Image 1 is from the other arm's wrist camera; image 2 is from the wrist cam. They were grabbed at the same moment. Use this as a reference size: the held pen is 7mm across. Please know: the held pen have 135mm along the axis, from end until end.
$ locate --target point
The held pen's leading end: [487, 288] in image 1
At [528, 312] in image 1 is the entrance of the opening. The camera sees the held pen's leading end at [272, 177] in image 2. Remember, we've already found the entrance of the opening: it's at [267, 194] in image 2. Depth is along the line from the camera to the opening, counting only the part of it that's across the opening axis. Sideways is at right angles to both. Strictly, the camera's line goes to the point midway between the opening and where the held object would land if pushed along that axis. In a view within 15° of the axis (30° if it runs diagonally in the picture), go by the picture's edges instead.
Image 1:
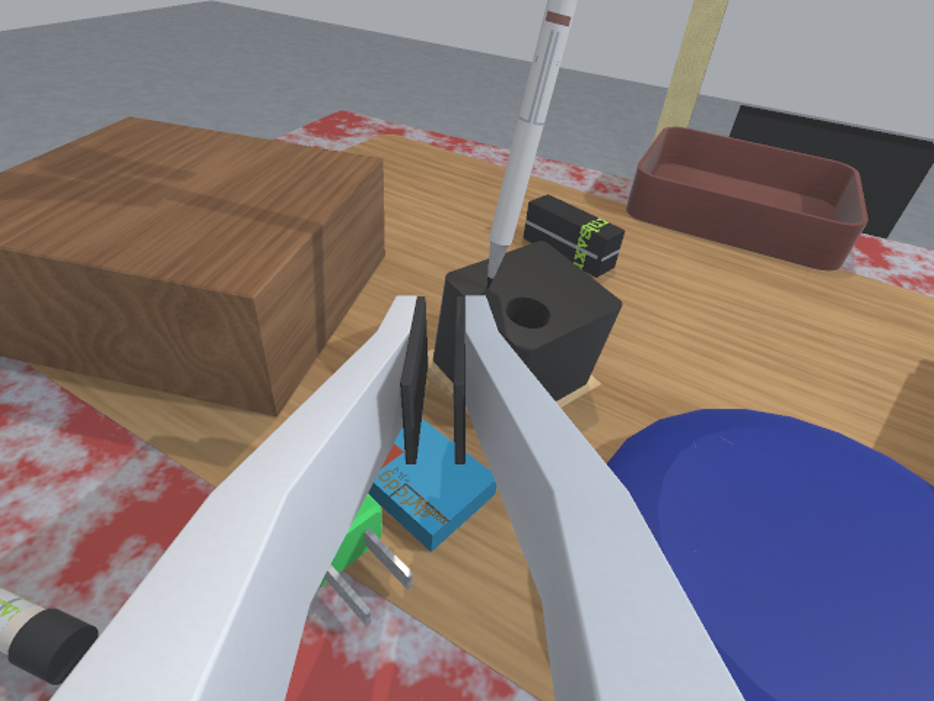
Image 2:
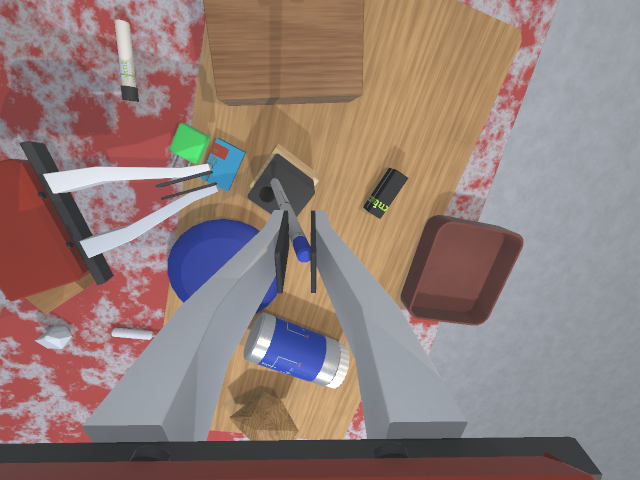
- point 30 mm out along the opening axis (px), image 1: [553, 229]
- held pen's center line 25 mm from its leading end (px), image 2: [276, 185]
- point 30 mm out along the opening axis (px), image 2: [262, 205]
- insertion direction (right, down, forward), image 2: [-0.03, -0.43, 0.90]
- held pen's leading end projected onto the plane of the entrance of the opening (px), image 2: [273, 177]
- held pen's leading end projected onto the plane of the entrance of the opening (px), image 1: [487, 288]
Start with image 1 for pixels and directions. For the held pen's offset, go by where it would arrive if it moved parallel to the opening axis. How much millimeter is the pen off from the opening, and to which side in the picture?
14.1 mm to the left
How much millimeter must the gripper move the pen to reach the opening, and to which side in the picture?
14.1 mm to the right
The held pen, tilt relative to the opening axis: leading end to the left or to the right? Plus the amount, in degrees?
1° left
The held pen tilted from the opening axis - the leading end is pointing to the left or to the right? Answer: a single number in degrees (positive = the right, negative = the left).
-1
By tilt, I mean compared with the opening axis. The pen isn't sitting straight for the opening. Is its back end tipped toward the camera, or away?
Away
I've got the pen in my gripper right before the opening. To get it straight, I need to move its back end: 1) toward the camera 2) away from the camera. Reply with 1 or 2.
1
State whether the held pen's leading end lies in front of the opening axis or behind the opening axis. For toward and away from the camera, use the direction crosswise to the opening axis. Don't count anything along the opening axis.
behind
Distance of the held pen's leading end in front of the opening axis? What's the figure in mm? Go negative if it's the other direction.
-6.5
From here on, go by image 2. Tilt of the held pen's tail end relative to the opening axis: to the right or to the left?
right
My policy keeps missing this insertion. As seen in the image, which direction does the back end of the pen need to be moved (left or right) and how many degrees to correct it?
Left, 11 degrees
